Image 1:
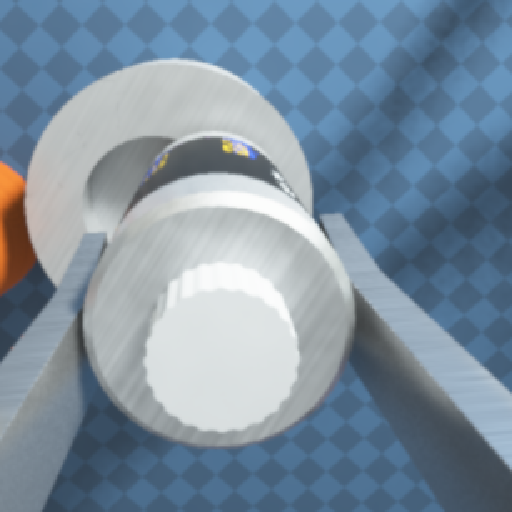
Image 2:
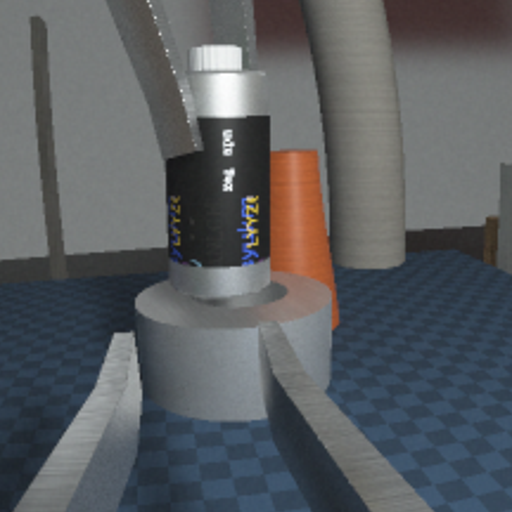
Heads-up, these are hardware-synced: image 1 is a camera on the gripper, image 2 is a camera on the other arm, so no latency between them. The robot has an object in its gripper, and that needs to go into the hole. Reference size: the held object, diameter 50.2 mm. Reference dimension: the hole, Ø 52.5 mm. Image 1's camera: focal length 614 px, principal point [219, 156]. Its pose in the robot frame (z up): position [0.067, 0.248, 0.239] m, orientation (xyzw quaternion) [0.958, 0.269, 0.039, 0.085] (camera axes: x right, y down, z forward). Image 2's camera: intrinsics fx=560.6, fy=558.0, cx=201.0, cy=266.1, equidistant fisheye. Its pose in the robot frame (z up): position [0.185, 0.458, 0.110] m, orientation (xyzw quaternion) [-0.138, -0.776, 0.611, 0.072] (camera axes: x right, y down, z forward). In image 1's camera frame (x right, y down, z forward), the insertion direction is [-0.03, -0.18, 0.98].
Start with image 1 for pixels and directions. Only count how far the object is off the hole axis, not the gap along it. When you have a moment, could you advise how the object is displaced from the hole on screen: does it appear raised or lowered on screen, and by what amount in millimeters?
Raised, 4.3 mm

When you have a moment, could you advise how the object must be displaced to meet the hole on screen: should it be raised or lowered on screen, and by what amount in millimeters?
Lowered, 4.3 mm

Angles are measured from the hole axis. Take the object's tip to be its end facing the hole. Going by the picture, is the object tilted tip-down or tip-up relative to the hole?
tip-down

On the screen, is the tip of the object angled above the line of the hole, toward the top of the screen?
No

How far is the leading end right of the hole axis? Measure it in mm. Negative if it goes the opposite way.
21.0

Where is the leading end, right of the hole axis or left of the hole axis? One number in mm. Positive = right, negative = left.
21.0

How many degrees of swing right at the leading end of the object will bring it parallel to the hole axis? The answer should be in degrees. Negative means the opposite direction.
0

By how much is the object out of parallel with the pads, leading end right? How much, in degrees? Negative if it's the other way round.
0
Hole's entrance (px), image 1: [154, 206]
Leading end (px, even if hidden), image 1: [212, 202]
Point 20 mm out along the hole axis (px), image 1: [150, 222]
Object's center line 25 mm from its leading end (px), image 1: [213, 220]
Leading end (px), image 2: [220, 284]
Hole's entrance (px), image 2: [239, 291]
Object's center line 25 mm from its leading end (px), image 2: [219, 235]
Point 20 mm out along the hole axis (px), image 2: [238, 255]
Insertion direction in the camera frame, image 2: [0.06, 0.97, 0.24]
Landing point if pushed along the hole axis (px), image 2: [221, 303]
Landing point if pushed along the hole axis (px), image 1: [212, 195]
